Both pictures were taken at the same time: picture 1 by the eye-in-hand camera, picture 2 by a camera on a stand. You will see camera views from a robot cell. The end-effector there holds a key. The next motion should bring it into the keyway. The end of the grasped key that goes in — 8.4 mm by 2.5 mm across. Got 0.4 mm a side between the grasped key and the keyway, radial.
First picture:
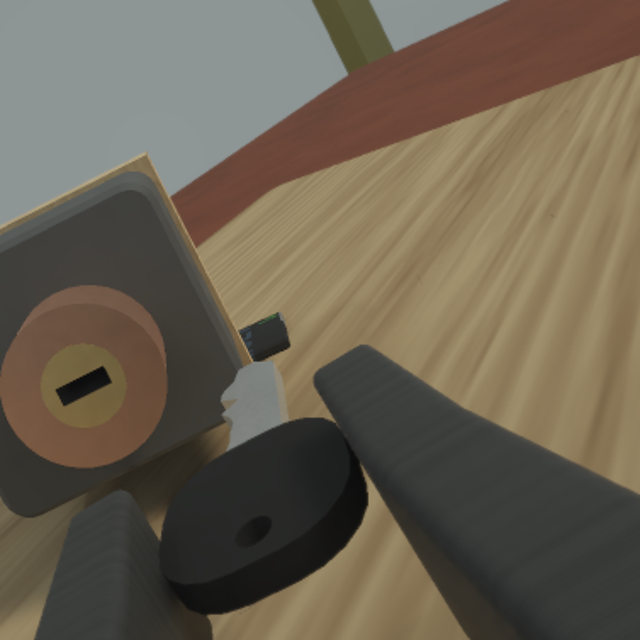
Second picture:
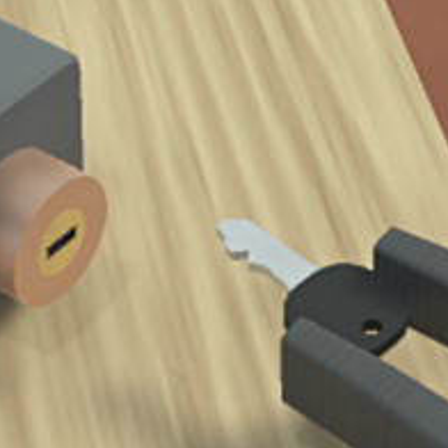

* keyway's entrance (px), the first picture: (83, 386)
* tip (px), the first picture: (250, 373)
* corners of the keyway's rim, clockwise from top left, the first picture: (54, 389), (103, 365), (112, 382), (63, 406)
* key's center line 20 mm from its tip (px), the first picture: (255, 442)
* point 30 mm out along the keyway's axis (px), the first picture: (65, 464)
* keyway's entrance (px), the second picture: (61, 242)
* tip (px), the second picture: (221, 227)
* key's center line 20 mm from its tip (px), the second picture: (295, 278)
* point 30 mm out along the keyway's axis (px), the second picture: (183, 307)
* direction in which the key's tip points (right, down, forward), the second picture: [-0.65, -0.50, 0.57]
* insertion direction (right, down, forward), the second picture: [-0.75, -0.41, 0.53]
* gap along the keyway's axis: 1.89 cm
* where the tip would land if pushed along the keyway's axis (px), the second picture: (146, 189)
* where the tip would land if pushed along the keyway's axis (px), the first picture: (235, 336)
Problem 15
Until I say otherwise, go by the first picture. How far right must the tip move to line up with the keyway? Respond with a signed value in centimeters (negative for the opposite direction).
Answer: -2.60
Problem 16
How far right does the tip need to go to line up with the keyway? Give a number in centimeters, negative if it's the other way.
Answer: -2.60
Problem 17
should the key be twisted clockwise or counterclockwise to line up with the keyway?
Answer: clockwise
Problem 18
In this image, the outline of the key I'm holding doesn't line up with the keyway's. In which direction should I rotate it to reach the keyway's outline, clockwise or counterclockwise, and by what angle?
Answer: Clockwise, 4.3°.
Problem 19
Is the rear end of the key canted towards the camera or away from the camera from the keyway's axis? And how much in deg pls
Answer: 4.8° away
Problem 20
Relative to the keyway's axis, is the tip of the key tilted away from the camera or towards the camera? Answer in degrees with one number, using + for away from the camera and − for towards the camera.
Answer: -4.8
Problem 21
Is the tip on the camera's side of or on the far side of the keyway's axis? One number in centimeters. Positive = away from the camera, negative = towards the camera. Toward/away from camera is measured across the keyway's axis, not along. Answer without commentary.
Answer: -0.70
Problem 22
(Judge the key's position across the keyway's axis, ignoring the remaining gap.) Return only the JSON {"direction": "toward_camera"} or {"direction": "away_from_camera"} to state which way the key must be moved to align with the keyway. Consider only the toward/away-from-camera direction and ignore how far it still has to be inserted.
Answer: {"direction": "away_from_camera"}
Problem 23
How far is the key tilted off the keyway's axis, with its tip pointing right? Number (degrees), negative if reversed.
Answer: 6.0
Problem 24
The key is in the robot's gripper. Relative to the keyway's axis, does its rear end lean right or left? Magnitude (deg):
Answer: 6.0° left
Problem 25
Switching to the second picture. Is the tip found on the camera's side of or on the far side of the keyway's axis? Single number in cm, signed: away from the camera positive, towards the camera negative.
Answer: 2.07
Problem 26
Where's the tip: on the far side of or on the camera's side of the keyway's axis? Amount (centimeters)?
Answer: 2.07 cm to the far side
